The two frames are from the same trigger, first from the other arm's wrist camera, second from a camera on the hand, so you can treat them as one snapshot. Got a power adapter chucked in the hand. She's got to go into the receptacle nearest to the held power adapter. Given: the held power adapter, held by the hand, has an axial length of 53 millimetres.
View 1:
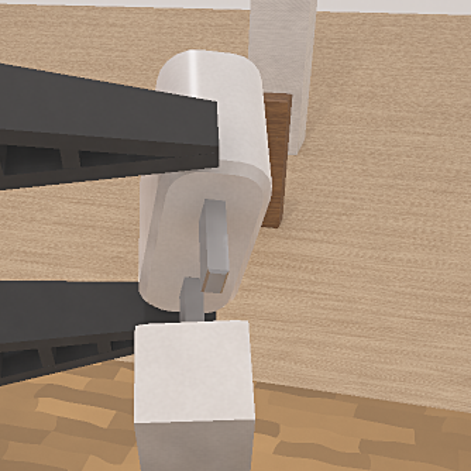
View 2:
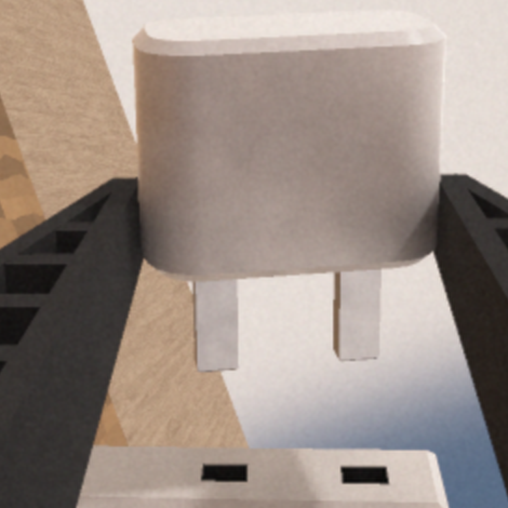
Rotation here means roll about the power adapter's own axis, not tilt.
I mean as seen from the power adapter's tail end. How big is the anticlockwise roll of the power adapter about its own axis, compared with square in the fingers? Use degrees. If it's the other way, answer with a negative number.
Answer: 11.6

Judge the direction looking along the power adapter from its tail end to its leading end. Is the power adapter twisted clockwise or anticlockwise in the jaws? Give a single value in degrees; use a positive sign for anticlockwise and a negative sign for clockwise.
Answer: 11.6

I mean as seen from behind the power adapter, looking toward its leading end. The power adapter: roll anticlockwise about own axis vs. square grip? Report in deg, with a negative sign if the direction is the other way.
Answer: 11.6

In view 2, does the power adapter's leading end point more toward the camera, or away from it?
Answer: Away
